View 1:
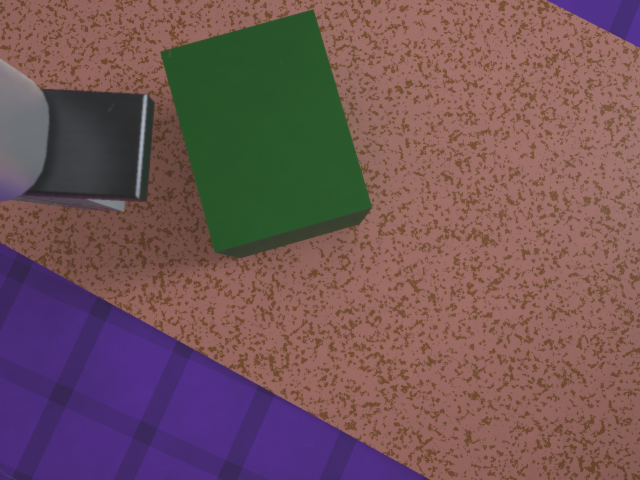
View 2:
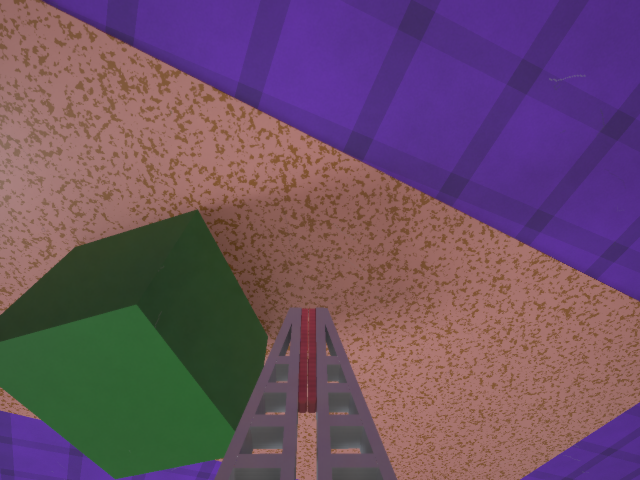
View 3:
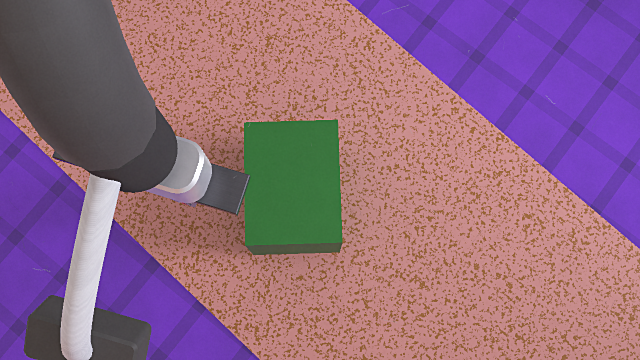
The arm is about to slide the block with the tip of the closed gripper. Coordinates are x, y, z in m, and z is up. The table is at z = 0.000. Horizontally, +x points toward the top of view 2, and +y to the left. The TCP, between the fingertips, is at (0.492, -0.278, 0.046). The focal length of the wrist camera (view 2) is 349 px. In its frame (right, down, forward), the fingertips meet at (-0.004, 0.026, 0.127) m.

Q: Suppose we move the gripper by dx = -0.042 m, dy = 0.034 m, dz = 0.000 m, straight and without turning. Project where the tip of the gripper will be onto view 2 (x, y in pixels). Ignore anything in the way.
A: (230, 387)

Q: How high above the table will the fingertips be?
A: 0.046 m

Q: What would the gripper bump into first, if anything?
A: The block

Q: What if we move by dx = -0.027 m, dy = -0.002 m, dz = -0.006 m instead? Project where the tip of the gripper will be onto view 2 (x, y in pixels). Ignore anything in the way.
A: (314, 352)

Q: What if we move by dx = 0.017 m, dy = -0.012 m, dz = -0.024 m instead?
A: (338, 239)

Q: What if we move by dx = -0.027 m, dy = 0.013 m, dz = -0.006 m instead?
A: (278, 352)
